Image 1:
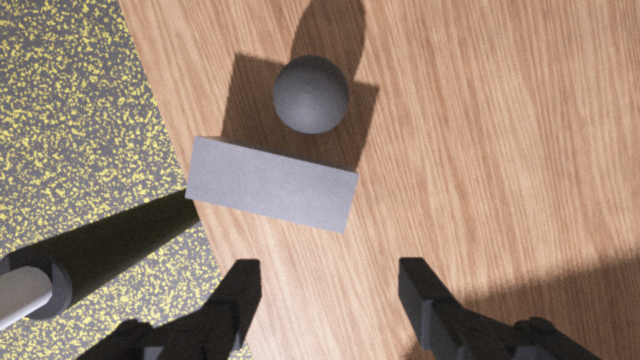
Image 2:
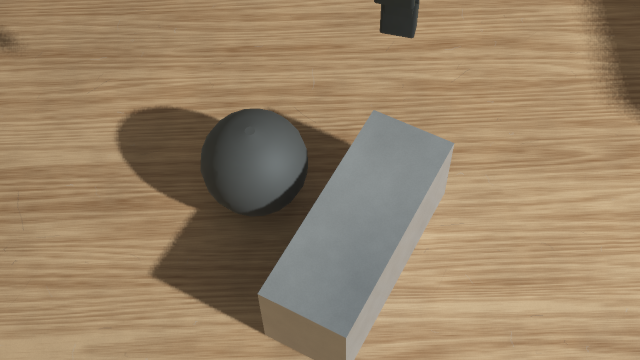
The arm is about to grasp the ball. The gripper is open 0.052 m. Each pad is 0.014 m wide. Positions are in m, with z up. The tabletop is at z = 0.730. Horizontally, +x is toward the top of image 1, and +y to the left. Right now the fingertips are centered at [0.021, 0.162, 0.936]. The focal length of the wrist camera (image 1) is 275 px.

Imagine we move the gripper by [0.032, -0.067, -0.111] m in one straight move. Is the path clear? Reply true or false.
true
